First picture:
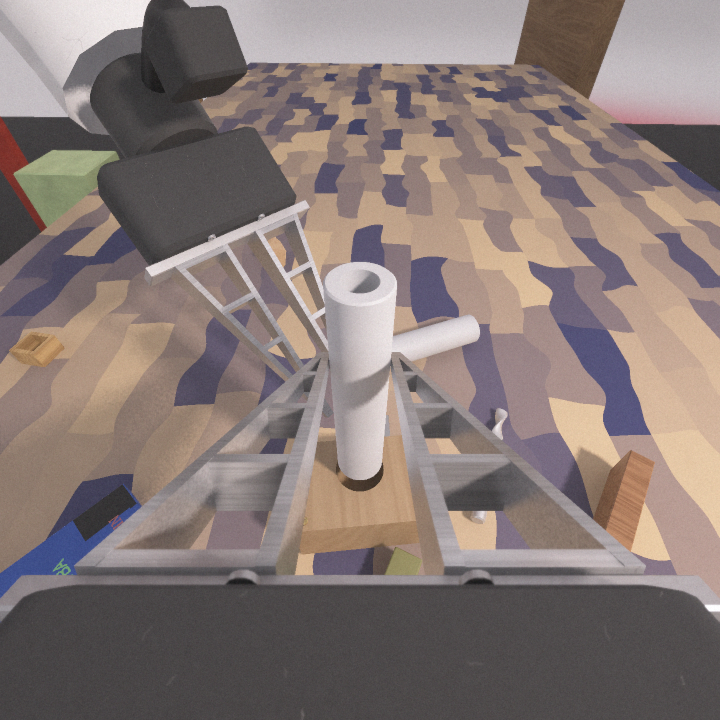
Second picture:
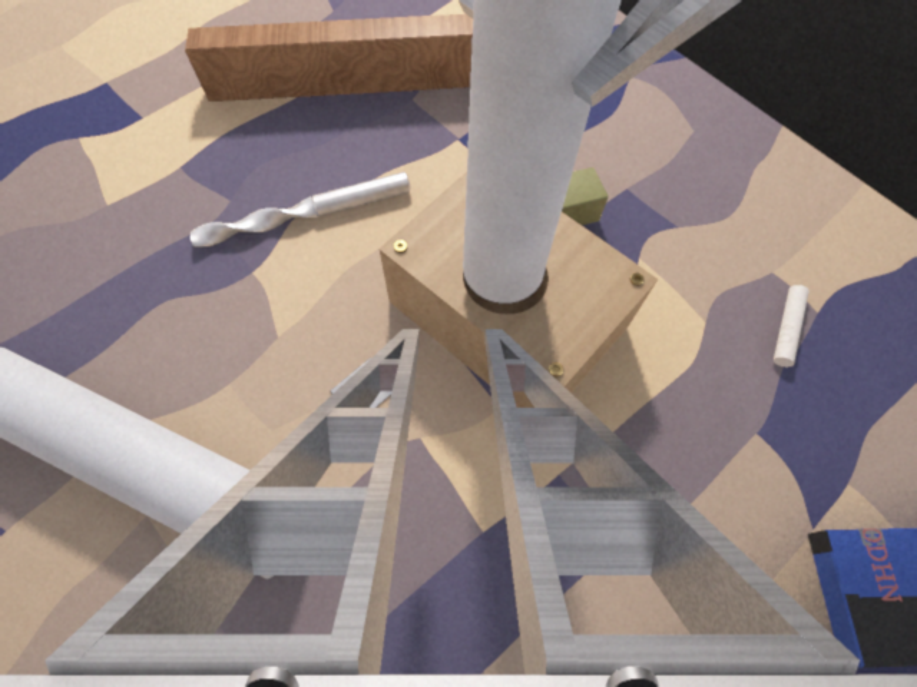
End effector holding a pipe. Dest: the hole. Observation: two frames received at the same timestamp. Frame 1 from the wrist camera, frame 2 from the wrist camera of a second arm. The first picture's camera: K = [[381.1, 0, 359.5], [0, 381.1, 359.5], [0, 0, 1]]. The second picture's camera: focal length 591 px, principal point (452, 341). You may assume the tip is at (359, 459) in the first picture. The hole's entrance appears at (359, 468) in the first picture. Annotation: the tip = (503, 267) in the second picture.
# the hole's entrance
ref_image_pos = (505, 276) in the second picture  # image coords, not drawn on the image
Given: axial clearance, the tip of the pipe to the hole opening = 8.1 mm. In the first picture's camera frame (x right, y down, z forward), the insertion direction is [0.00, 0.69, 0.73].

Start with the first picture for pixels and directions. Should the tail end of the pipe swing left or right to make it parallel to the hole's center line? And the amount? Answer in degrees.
0°

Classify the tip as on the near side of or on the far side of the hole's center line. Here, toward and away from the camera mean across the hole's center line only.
far side

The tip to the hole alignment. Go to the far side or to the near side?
near side
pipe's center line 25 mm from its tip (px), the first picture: (359, 437)
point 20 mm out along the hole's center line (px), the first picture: (359, 452)
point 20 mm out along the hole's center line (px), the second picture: (511, 244)
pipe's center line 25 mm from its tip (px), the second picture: (510, 222)
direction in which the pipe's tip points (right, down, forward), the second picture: [-0.01, 0.42, 0.91]
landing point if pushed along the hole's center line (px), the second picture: (501, 279)
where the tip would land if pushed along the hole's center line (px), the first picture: (359, 465)

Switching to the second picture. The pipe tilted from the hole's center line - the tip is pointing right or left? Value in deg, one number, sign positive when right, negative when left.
0

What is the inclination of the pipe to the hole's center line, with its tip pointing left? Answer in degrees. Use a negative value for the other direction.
0
